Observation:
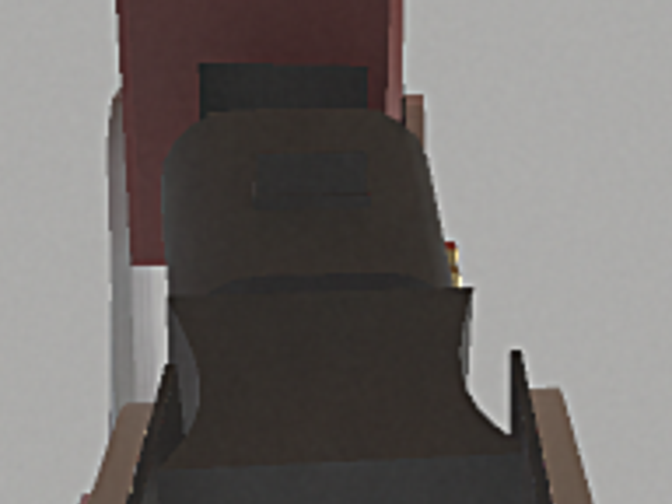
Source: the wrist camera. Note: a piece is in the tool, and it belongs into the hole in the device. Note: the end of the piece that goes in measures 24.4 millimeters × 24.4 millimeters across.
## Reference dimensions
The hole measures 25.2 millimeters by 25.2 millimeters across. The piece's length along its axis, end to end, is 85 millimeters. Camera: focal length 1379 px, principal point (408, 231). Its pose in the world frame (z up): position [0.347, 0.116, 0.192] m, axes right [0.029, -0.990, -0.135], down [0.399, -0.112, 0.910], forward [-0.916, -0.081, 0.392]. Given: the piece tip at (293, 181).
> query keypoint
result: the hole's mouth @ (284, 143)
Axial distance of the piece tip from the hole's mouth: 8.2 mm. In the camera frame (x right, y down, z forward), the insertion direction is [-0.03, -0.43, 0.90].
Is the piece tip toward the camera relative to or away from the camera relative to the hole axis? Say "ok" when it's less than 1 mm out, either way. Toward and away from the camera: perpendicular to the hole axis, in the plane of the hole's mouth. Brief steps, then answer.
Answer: Tip at (293, 181), hole at (284, 143)
Gap along the axis ≈ 8.2 mm
Pushed straight in, it lands at (296, 160)
Its miss has a component of 15.2 px away from the camera
Scale that way ≈ 6.08 px/mm
Offset = 15.2 / 6.08 = 2.5 mm
So: away
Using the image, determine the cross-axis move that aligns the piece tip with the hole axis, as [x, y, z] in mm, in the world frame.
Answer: [0.1, 2.2, -2.6]
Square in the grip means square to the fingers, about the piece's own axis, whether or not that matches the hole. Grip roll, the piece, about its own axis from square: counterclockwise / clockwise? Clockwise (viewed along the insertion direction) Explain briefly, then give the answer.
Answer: Across its tip, its midline runs from (220, 182) to (366, 180)
Square in the fingers, that would run from (220, 187) to (366, 175)
So it's rolled about 4° clockwise
So: clockwise
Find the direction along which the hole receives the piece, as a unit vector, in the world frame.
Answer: [-1.00, 0.00, -0.03]
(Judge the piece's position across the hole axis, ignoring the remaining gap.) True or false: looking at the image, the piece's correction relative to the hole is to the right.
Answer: False
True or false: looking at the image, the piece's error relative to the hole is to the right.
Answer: True
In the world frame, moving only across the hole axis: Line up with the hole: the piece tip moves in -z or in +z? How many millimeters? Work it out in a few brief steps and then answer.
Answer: Move right ≈ -2.2 mm, along [0.00, -1.00, 0.03]
Move away from the camera ≈ -2.5 mm, along [-0.03, 0.03, 1.00]
z: -2.2 × 0.03 + -2.5 × 1.0 = -2.6 mm
So: -z, 2.6 mm
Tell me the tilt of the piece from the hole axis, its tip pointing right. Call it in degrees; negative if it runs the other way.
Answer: -6
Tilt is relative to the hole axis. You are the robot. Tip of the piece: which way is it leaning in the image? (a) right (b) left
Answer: b
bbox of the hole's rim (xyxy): [198, 62, 368, 219]
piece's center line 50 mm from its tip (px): (319, 355)
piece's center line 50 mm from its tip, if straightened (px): (272, 352)
